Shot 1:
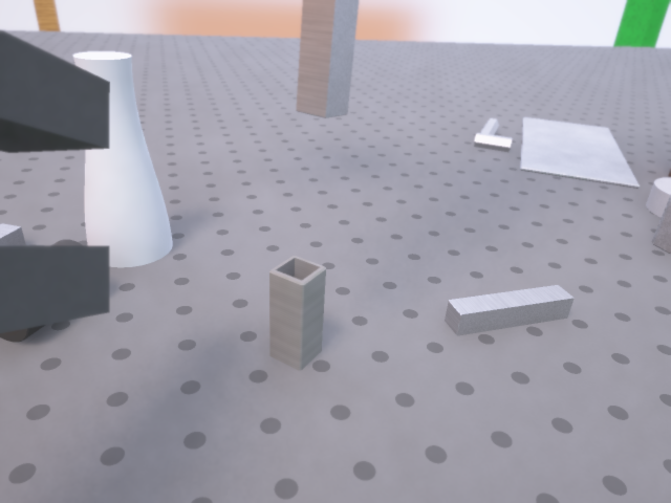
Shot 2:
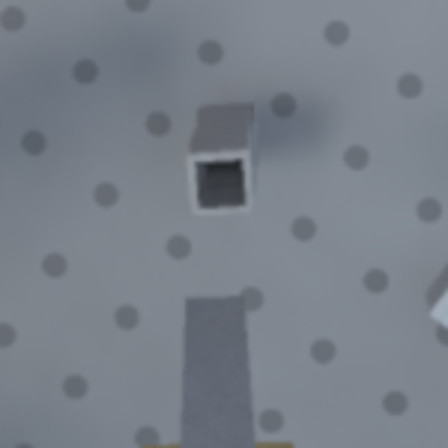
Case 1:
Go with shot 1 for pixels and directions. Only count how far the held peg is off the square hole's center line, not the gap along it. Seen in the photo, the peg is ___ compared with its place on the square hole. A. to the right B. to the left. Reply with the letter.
A

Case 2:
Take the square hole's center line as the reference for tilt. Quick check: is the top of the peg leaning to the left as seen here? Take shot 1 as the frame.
No.

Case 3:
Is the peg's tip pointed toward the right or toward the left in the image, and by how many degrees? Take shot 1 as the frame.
Toward the left, 2.2°

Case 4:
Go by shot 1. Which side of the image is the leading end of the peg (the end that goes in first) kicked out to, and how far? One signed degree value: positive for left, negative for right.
2.2°

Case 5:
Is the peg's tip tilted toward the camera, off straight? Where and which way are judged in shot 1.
Yes.

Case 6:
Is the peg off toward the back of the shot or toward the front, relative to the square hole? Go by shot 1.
Toward the front

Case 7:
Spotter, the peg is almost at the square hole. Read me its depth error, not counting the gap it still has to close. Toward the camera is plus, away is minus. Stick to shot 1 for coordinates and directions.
+1.7 mm
